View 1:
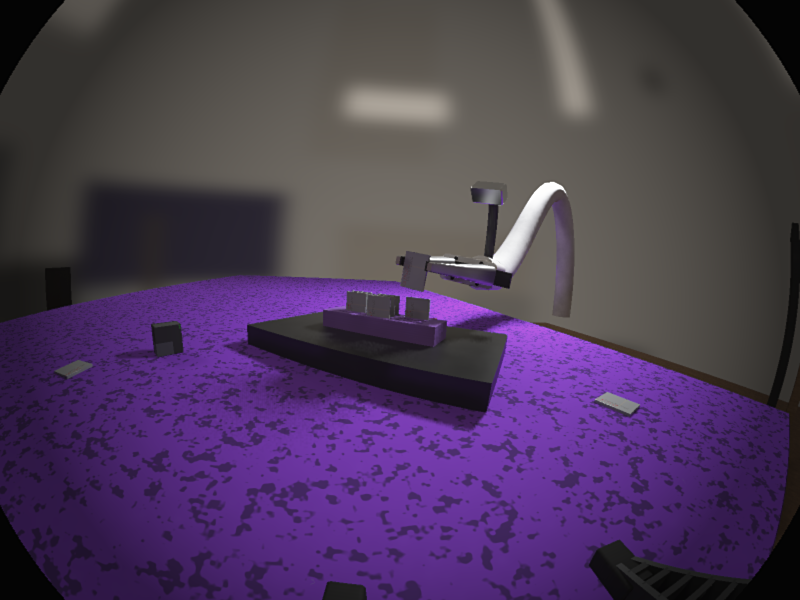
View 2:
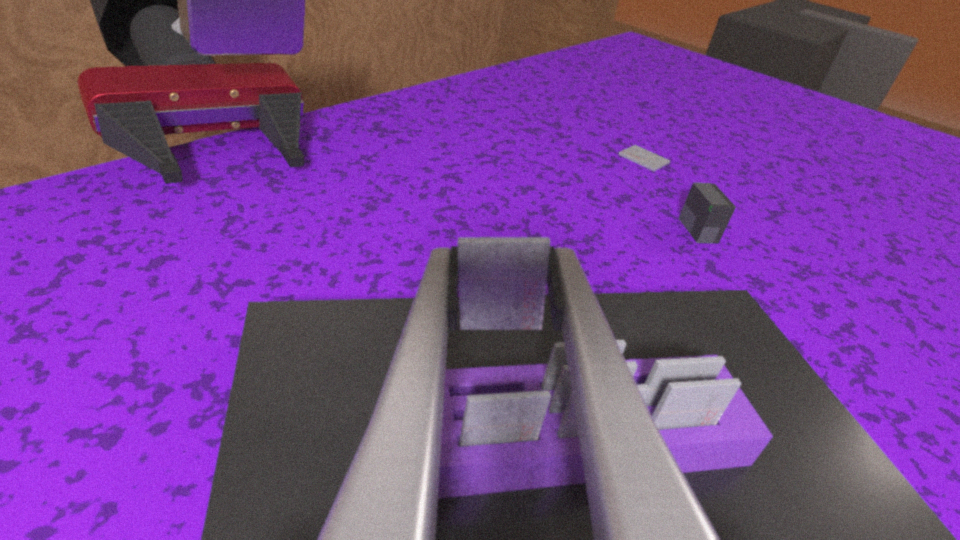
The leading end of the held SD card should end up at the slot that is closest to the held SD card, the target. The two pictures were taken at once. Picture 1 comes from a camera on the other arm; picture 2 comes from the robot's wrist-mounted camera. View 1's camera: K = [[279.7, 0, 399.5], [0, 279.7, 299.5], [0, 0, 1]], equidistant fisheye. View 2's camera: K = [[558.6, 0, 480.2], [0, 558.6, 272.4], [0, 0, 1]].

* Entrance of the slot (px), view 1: [408, 321]
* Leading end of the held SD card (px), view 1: [411, 289]
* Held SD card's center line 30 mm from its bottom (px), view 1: [417, 255]
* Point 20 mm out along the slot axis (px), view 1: [410, 298]
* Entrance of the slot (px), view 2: [487, 388]
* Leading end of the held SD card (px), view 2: [501, 327]
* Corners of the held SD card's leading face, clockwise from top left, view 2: [460, 324], [541, 324], [541, 329], [460, 329]
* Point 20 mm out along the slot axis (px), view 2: [496, 345]
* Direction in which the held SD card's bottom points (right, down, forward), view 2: [0.00, 0.78, 0.63]
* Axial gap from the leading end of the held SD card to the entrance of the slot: 28.5 mm
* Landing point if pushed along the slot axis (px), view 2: [487, 389]
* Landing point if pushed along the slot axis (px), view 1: [409, 321]
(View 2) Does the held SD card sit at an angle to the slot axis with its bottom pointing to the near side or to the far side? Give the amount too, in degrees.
Far side, 2°
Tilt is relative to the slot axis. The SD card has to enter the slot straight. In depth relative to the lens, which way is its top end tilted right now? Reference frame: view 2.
Toward the lens
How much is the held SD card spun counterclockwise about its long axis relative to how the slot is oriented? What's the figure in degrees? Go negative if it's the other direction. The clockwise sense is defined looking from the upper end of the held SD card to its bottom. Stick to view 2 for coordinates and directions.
-11
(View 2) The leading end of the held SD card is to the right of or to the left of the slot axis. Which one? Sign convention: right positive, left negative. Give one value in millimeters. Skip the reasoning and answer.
+0.2
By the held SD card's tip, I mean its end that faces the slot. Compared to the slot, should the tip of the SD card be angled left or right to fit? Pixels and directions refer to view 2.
Left.
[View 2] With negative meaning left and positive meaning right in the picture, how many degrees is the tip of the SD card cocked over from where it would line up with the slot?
7°
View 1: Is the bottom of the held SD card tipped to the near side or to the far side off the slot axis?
Far side
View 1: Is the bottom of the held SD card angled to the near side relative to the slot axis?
No
